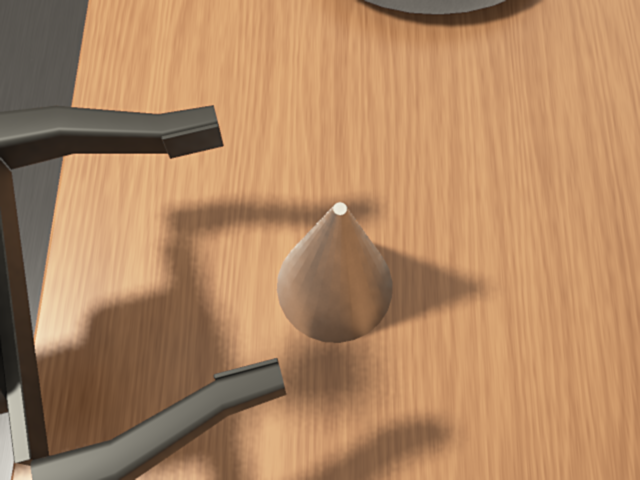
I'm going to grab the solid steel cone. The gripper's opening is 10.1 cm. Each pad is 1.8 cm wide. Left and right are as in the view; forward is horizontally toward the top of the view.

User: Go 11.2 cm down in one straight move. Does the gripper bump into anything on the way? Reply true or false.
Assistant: true
